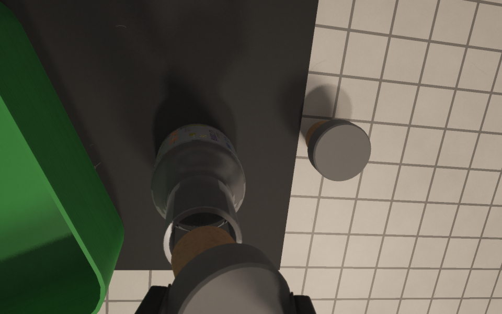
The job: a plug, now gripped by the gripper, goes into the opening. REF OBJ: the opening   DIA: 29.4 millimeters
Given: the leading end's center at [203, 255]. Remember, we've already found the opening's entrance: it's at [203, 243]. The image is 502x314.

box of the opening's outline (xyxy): [169, 212, 236, 272]
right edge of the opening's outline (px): [236, 239]
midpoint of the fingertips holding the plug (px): [230, 303]
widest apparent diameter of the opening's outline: 68 px
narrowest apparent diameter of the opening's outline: 59 px
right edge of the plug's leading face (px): [234, 248]
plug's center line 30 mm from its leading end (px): [227, 301]
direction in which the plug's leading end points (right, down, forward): [-0.39, -0.29, 0.87]
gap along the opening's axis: 9.8 mm
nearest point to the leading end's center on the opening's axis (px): [204, 255]
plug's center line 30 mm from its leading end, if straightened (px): [207, 303]

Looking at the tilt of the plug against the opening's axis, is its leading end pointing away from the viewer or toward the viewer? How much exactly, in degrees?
toward, 2°

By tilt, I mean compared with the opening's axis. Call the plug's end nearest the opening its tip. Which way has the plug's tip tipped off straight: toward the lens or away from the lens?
Toward the lens, by 2°.

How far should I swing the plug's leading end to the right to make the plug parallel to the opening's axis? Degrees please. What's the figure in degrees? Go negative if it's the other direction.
13

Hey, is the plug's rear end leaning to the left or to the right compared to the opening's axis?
right
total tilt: 13°
